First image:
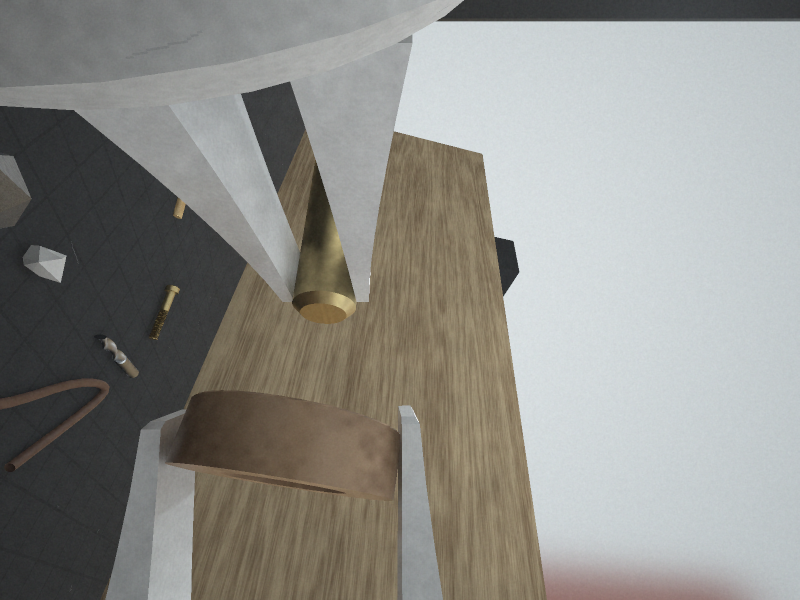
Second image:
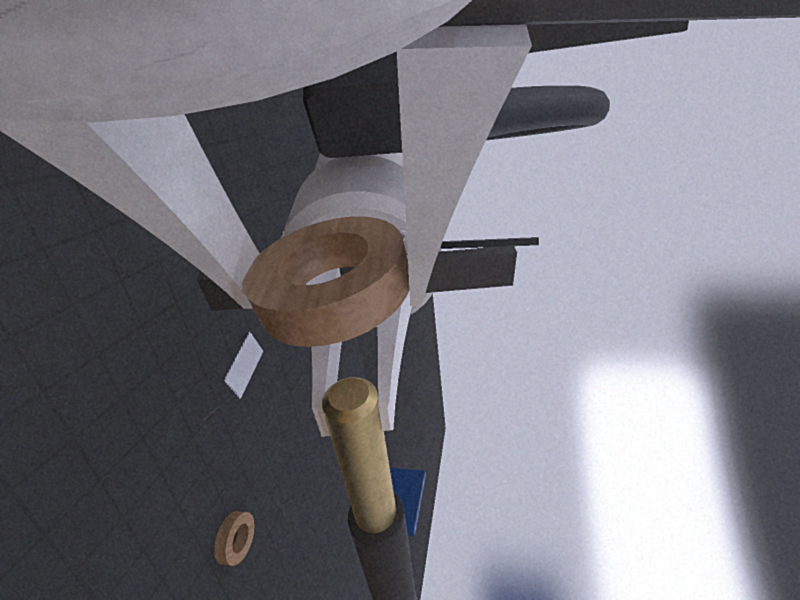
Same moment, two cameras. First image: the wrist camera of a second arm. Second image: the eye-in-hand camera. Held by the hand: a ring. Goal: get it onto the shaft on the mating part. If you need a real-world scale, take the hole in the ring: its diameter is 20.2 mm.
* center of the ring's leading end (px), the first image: [300, 421]
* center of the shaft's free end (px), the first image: [323, 314]
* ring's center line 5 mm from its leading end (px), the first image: [292, 452]
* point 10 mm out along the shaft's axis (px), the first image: [318, 356]
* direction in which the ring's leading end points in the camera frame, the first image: [0.13, -0.86, 0.49]
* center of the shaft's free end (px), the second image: [348, 393]
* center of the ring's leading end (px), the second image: [336, 291]
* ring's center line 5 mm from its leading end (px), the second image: [330, 274]
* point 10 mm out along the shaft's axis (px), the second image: [342, 366]
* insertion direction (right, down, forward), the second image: [0.06, 0.80, 0.60]
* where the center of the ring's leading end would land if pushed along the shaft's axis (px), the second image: [352, 366]
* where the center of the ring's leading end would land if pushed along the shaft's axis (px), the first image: [317, 294]
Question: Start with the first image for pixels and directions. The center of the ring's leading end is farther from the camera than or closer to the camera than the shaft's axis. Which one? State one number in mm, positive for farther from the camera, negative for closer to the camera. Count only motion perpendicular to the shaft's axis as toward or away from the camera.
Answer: -9.0
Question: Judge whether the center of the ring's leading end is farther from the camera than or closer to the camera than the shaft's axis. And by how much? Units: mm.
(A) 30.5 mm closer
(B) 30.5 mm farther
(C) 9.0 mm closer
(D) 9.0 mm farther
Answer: C
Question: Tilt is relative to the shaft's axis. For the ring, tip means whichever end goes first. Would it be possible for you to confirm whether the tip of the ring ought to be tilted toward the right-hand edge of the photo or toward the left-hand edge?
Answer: It ought to be tilted toward the left-hand edge.
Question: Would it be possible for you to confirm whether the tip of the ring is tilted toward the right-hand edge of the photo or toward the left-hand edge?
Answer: It is tilted toward the right-hand edge.
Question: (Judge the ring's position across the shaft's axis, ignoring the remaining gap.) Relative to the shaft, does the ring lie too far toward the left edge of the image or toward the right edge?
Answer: It lies too far toward the left edge.
